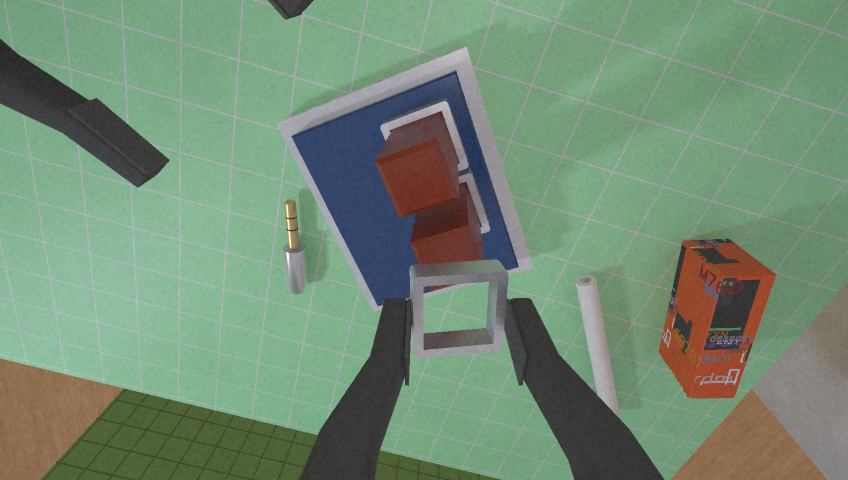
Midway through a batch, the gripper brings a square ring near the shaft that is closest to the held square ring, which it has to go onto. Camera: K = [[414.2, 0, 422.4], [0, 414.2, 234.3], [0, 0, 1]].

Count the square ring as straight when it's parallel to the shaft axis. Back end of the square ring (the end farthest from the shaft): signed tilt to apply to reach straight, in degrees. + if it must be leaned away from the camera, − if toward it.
4°
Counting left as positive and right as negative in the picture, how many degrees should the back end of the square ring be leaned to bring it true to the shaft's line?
12°
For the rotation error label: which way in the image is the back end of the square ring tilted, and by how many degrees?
Right, 12°
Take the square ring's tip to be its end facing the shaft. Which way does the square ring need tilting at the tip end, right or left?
Right
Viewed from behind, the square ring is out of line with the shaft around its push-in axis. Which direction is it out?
Clockwise
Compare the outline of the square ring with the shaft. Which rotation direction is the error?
Clockwise
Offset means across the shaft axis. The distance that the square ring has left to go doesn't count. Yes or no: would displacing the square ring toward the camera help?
Yes
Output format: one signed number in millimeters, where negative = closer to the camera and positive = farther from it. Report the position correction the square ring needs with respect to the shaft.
-7.9
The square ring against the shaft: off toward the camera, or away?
away
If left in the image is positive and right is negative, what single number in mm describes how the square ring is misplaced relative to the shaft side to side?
-1.9 mm
